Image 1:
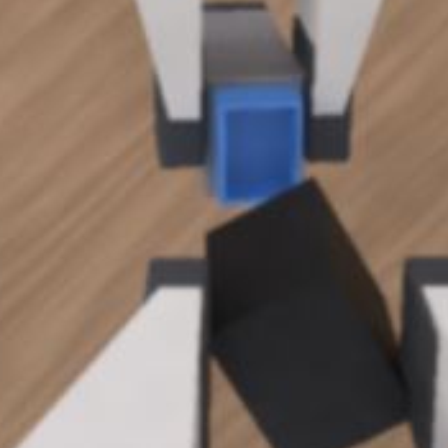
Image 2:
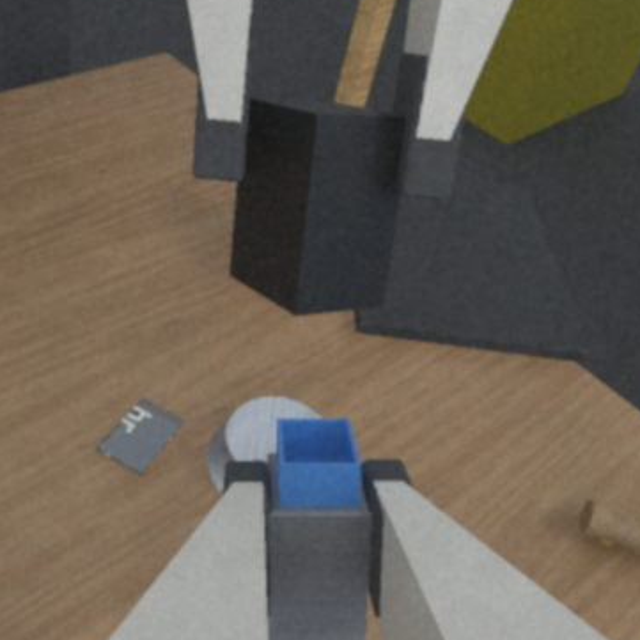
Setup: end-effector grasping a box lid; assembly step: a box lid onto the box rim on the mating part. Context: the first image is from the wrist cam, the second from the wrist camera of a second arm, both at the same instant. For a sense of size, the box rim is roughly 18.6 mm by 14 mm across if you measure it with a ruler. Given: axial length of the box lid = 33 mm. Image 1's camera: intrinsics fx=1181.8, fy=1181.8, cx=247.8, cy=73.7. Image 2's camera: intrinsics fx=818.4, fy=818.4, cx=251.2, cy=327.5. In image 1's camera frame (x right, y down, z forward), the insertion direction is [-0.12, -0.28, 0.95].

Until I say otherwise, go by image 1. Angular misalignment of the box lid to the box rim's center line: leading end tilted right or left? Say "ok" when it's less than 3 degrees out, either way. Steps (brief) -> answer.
Leading end at [296, 264]
30 mm back along its center line: [310, 366]
If it were straight, that would be at [332, 366]
The difference has a component of 21.4 px left
At about 7.81 px/mm, that's 21.4 / 7.81 = 2.7 mm
Its back end leans asin(2.7 / 30) = 5° that way, so its leading end points right
=> Right
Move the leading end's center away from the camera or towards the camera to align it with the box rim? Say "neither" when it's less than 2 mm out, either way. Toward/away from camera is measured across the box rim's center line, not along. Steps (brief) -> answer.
Image 1: leading end at [296, 264], box rim at [260, 154]
Image 2: leading end at [303, 291], box rim at [316, 440]
Let g be the gap along the axis, d the offset away from image 1's camera, and s the offset to the right in image 1
s ≈ -0.7 mm
In image 1 it looks 17.6 mm out along the axis: 0.37 g + 0.93 d = 17.6
In image 2 it looks 26.8 mm out along the axis: 0.89 g + 0.42 d - 0.19 s = 26.8
Solving: g = 25.9 mm, d = 8.6 mm
=> Towards
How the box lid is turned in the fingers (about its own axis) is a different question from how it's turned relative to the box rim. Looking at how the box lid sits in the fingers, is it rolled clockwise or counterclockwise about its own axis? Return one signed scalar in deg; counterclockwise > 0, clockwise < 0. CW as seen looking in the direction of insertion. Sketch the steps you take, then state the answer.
Across its leading end, its midline runs from [243, 292] to [350, 236]
Square in the fingers, that would run from [235, 264] to [357, 264]
So it's rolled about 30° counterclockwise
=> +30
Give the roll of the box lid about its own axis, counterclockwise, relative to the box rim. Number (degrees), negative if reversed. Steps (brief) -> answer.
Across its leading end, its midline runs from [243, 292] to [350, 236]
Matched to the box rim, that would run from [235, 264] to [357, 264]
So it's rolled about 30° counterclockwise
=> +30
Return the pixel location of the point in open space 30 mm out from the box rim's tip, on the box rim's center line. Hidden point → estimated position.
[287, 225]
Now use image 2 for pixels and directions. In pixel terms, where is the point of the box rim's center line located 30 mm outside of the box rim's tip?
[319, 283]
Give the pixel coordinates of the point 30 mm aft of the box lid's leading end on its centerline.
[323, 123]
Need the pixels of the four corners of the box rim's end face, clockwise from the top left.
[276, 418], [349, 417], [361, 465], [279, 466]
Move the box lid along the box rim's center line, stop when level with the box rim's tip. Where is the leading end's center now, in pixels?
[302, 420]
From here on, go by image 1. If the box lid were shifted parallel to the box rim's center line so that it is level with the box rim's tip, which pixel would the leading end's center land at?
[272, 198]
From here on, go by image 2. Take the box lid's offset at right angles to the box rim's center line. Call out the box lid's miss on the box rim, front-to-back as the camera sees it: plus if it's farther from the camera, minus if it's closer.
+8.1 mm
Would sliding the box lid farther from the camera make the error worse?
Yes
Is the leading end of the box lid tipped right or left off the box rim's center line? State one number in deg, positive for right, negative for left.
-6
